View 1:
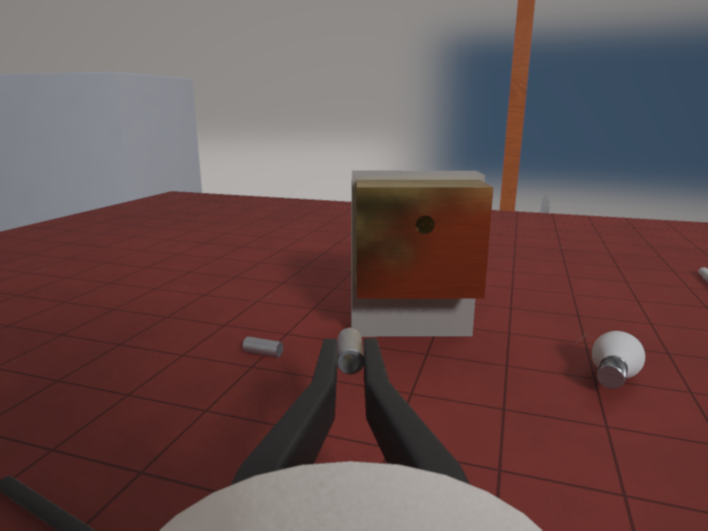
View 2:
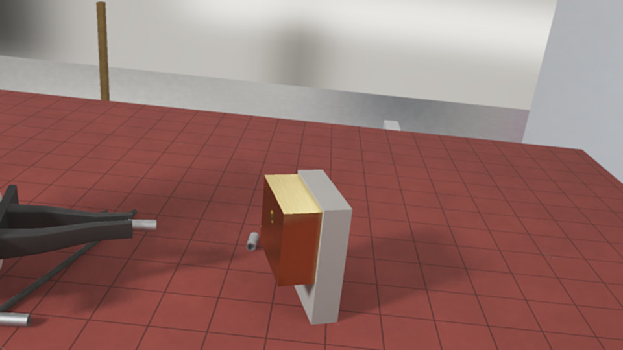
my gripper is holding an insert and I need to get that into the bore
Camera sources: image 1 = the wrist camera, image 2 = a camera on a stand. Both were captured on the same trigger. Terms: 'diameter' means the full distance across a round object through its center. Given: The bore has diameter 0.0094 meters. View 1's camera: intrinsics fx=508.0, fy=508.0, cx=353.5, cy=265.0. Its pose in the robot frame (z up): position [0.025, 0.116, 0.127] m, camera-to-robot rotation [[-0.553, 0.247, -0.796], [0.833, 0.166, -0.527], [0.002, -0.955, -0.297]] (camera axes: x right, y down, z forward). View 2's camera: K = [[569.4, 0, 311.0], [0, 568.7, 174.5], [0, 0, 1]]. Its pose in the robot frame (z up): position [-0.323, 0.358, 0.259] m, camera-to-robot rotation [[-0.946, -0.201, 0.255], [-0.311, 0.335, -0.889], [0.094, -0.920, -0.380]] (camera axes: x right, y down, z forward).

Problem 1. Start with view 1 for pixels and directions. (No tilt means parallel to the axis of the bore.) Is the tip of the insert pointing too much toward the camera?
No

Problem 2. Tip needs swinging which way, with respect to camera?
Toward the camera.

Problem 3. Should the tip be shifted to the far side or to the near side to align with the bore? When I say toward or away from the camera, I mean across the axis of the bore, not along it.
Near side

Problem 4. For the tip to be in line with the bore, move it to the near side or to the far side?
Near side

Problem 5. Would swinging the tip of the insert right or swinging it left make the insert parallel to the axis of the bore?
Right
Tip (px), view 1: (349, 339)
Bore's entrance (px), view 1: (425, 224)
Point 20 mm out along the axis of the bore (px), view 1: (431, 234)
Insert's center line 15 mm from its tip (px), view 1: (350, 356)
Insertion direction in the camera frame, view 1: [-0.01, -0.30, 0.95]
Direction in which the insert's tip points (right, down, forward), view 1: [-0.02, -0.21, 0.98]
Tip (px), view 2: (155, 225)
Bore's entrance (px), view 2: (272, 216)
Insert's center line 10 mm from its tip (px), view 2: (141, 225)
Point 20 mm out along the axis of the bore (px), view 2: (244, 217)
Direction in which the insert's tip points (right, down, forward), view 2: [0.94, 0.05, 0.33]
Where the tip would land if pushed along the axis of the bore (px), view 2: (260, 221)
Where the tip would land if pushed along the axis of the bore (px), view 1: (349, 269)

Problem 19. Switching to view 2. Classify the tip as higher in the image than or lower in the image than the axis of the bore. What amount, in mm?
Lower, 3 mm

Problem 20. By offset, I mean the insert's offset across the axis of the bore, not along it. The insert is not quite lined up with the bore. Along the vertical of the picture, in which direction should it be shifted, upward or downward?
Upward
